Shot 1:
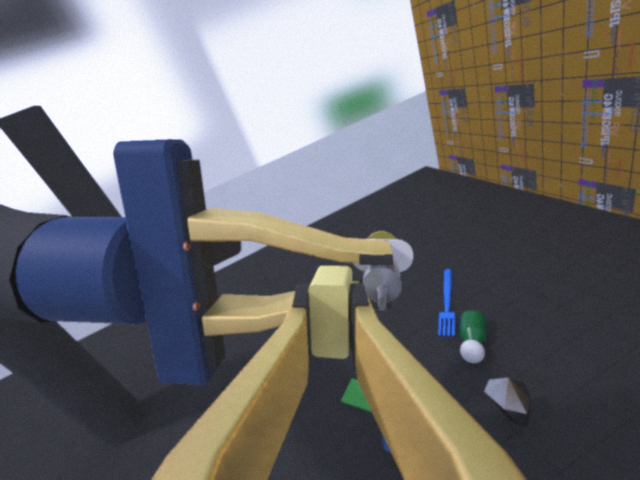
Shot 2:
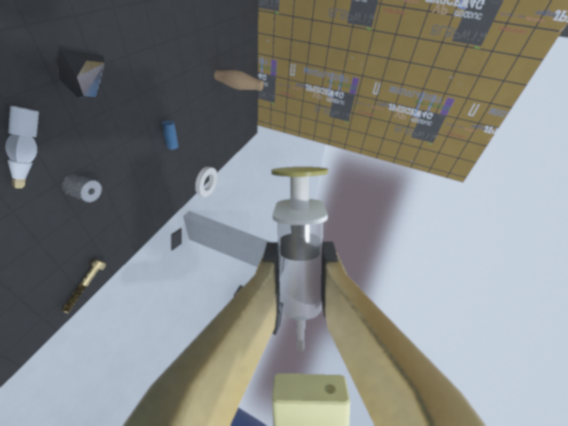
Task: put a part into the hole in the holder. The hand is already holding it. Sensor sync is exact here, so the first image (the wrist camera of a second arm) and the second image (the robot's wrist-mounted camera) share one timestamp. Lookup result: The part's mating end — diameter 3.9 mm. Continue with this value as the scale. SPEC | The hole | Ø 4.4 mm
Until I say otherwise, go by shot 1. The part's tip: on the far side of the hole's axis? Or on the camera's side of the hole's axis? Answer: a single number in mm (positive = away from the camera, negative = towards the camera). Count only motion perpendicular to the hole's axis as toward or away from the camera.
8.6
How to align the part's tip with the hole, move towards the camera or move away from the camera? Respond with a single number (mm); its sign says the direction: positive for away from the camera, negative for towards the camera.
-8.6
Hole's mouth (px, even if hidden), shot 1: (333, 281)
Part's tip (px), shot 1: (382, 307)
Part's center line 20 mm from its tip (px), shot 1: (381, 286)
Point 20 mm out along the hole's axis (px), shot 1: (339, 264)
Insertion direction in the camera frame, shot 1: [-0.17, 0.28, -0.95]
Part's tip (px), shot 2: (300, 349)
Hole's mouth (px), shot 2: (330, 388)
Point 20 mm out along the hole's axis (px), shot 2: (330, 344)
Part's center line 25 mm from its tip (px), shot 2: (300, 299)
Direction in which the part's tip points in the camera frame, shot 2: [0.02, 0.97, 0.25]
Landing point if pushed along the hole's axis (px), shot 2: (300, 351)
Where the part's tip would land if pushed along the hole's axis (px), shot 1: (382, 308)
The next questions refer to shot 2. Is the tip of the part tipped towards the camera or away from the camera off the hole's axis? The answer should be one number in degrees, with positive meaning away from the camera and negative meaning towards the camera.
0
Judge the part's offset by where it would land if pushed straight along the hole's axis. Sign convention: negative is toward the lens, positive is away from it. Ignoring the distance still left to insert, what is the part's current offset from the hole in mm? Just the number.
19.0
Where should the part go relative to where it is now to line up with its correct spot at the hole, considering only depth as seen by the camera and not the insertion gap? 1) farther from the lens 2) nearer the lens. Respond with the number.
2
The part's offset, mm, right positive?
-12.1 mm
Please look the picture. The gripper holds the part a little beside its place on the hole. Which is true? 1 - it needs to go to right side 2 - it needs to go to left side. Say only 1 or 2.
1
